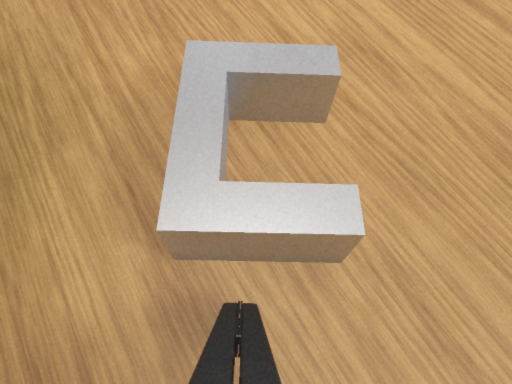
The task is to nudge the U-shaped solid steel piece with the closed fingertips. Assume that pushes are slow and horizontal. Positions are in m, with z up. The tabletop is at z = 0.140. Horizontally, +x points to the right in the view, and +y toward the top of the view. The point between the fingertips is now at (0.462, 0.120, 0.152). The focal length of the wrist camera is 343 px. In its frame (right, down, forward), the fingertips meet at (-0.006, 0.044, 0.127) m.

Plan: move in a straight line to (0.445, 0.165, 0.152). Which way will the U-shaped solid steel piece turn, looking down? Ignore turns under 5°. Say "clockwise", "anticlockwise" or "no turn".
clockwise

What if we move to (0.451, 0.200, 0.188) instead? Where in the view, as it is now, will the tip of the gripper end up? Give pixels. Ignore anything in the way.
(215, 78)

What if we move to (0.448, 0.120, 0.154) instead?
(202, 309)

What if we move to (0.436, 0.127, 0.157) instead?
(168, 285)

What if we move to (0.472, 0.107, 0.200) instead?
(281, 331)
